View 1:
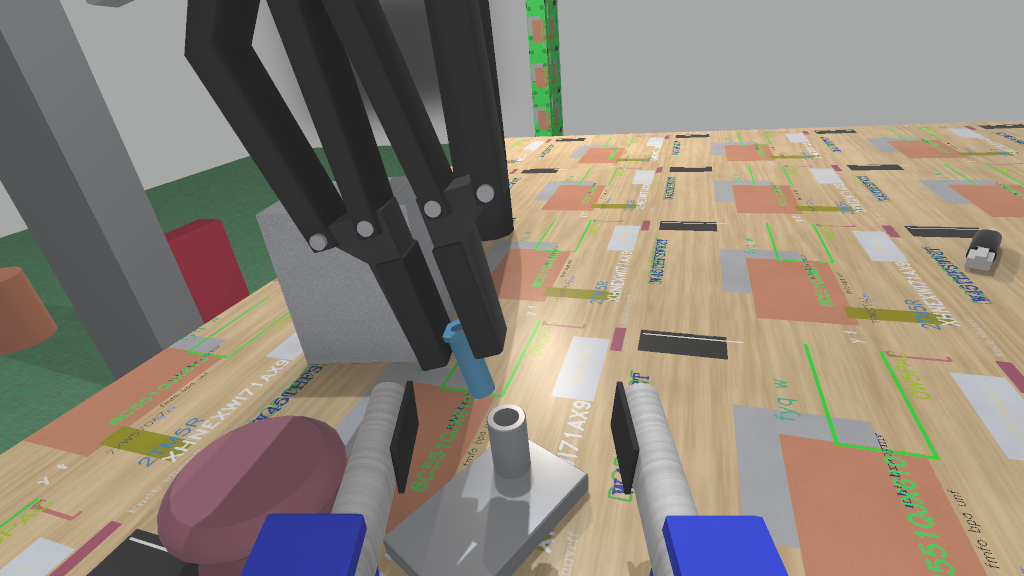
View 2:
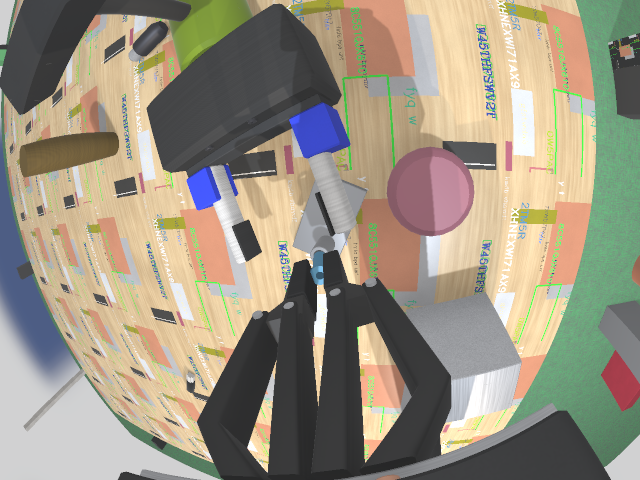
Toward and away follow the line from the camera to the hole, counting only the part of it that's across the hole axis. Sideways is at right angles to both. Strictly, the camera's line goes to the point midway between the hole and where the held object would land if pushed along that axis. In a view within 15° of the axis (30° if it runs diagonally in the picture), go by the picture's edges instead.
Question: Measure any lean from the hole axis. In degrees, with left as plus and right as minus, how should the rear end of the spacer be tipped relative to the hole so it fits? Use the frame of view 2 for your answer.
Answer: +10.6°

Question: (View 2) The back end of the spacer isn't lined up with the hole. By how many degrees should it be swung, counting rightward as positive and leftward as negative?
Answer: -10.6°

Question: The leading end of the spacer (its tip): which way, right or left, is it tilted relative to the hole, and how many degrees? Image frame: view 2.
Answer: Left, 10.6°

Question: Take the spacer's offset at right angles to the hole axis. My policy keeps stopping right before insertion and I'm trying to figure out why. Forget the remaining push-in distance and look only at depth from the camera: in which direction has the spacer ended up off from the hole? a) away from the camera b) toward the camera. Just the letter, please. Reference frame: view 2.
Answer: b

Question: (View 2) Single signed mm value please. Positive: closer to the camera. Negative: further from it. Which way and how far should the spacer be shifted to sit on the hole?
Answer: -7.8

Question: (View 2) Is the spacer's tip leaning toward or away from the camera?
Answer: It's leaning away from the camera.
